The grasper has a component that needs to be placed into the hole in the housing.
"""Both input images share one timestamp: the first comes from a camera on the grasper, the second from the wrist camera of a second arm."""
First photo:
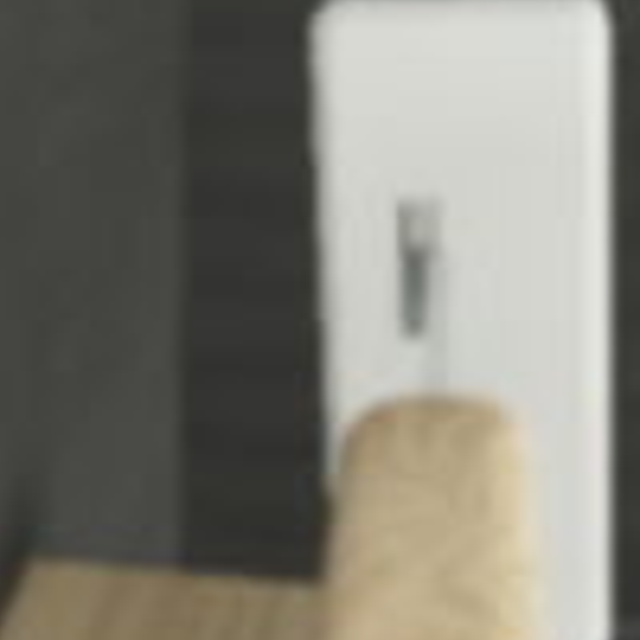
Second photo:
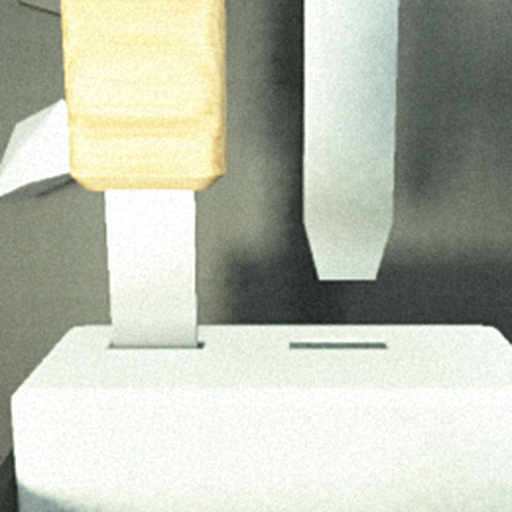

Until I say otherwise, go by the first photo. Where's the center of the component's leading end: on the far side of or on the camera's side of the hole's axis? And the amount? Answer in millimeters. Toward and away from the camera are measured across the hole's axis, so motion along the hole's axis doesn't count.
Camera's side, 1.1 mm
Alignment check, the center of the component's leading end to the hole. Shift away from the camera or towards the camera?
Away
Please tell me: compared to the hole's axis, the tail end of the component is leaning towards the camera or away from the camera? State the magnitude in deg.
0°
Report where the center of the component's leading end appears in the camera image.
(442, 292)
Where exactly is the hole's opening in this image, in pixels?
(419, 272)
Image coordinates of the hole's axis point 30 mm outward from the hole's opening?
(413, 373)
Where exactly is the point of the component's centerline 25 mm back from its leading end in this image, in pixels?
(440, 381)
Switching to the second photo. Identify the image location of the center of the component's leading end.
(346, 279)
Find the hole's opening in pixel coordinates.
(337, 343)
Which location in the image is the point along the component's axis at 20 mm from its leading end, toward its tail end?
(349, 130)
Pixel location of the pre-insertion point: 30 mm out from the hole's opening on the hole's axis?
(340, 129)
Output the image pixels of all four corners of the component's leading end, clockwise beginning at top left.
(319, 278), (373, 278), (374, 279), (319, 279)
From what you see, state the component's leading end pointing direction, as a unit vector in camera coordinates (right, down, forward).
[0.00, 0.98, 0.18]
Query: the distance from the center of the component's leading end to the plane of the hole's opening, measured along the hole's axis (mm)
10.0 mm
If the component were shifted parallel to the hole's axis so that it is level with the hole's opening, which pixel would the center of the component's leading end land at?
(345, 349)
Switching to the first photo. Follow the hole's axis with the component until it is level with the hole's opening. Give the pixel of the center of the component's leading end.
(443, 262)
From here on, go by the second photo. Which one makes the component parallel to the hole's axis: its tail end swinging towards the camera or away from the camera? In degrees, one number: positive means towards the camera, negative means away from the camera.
0
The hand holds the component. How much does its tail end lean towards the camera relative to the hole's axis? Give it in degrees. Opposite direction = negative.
0
